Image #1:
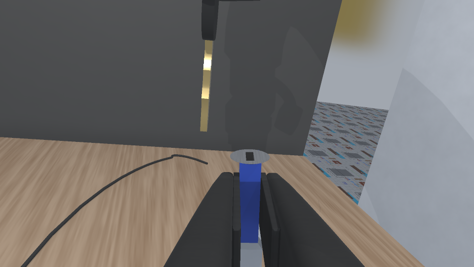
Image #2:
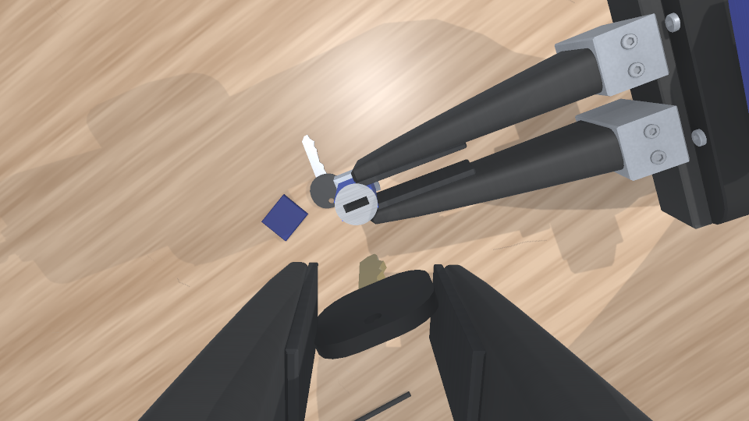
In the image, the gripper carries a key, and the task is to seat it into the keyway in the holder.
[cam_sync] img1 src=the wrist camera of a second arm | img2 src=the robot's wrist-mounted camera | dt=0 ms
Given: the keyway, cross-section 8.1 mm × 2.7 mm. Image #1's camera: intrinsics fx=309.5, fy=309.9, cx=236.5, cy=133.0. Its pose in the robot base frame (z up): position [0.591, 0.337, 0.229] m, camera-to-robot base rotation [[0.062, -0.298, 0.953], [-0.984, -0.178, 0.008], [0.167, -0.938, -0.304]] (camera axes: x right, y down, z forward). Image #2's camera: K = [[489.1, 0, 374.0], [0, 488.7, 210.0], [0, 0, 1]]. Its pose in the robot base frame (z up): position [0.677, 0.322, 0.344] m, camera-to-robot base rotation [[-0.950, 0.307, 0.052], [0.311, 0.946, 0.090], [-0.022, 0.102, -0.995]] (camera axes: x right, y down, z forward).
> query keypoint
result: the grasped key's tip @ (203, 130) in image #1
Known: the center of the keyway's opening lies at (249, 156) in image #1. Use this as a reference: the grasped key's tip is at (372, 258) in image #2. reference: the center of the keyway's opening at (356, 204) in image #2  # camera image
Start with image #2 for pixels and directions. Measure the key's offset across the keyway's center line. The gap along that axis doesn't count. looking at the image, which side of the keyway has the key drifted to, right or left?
right
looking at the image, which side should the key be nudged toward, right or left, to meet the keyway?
left
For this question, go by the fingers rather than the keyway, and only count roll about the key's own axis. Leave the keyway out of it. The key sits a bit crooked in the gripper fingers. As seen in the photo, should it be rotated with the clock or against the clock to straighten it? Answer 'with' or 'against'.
with
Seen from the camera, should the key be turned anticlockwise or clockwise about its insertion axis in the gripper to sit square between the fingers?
Clockwise
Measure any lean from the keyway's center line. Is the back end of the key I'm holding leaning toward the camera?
Yes.
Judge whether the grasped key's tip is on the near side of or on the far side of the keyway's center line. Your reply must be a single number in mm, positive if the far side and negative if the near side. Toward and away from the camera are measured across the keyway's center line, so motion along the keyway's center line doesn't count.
15.0
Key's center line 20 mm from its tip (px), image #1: (207, 70)
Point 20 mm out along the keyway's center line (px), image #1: (251, 98)
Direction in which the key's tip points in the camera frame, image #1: [-0.09, 0.94, 0.32]
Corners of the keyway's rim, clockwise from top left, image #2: (342, 205), (366, 196), (369, 203), (346, 213)
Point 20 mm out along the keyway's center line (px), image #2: (355, 221)
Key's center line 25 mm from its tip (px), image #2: (373, 284)
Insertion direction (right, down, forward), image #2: [-0.03, -0.24, 0.97]
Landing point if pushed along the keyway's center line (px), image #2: (371, 249)
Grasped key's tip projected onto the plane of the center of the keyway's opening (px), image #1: (204, 154)
